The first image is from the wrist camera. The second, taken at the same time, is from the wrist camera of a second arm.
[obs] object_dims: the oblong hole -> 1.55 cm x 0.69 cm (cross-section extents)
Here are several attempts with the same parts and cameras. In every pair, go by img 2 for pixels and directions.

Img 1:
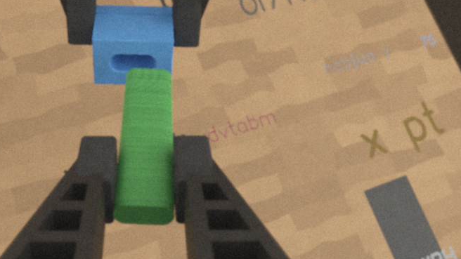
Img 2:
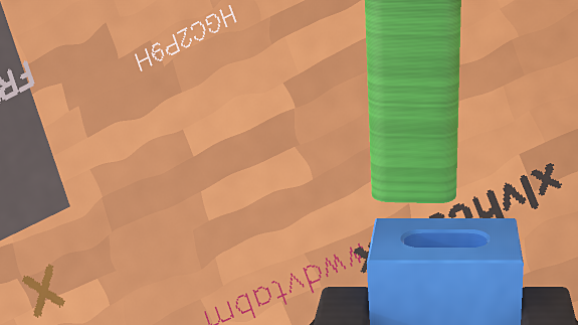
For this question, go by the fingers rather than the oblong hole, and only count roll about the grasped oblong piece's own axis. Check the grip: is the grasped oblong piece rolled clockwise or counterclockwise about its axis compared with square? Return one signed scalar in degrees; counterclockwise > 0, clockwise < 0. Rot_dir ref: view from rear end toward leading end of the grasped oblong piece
-2

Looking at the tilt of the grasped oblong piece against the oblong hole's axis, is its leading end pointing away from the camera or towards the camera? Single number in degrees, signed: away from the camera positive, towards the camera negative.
4

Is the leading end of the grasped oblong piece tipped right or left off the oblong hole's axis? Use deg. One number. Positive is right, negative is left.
-1
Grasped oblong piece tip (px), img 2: [413, 194]
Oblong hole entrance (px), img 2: [445, 238]
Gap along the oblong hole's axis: 9.1 mm

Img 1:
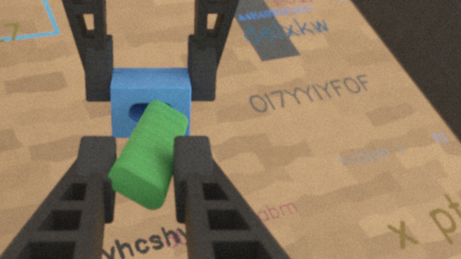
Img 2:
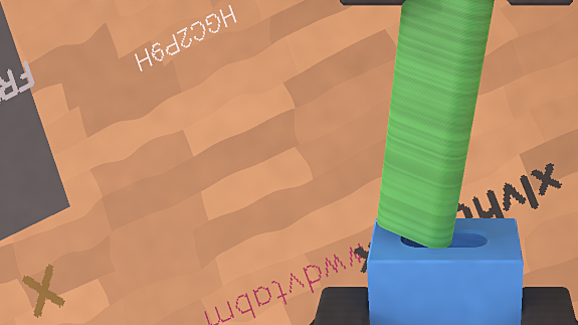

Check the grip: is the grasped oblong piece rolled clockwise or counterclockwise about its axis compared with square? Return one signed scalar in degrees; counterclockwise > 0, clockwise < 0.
-29

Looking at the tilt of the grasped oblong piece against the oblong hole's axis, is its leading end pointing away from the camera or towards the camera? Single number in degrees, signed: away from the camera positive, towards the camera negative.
6

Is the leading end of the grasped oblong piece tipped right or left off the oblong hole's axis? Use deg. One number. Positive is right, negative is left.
-8
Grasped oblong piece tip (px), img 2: [414, 230]
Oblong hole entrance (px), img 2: [445, 238]
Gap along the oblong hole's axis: 1.5 mm
